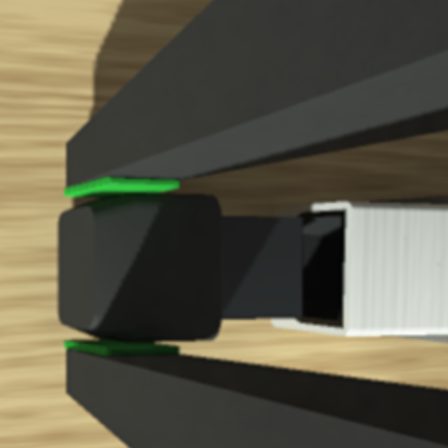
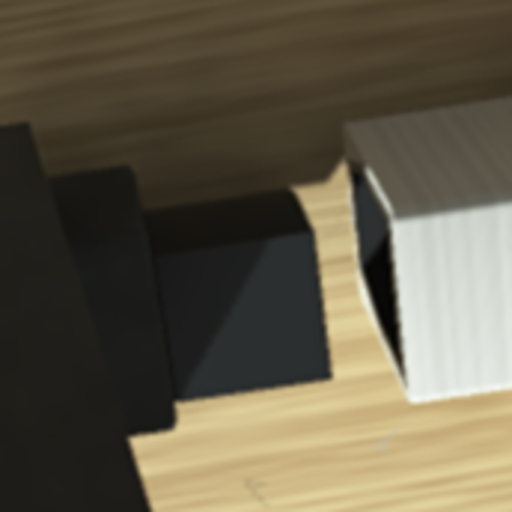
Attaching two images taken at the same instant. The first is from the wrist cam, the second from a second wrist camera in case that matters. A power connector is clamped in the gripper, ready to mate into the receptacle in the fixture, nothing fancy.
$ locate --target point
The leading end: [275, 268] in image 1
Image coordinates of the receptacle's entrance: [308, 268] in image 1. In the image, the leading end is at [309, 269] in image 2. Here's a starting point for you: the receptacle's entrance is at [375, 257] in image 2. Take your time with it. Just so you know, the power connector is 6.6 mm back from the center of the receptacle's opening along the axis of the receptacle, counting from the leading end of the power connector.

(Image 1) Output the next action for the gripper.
Turn the power connector 2.1° clockwise, as seen from its rear end. Then slide it straight in.

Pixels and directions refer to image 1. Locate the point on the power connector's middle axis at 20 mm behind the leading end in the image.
[166, 268]

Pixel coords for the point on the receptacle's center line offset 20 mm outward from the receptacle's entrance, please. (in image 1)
[202, 267]

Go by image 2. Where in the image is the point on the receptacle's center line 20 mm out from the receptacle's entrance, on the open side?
[173, 288]

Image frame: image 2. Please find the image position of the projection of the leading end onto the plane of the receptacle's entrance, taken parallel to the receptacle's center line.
[375, 259]

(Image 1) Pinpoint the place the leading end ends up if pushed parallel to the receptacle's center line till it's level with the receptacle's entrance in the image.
[309, 268]
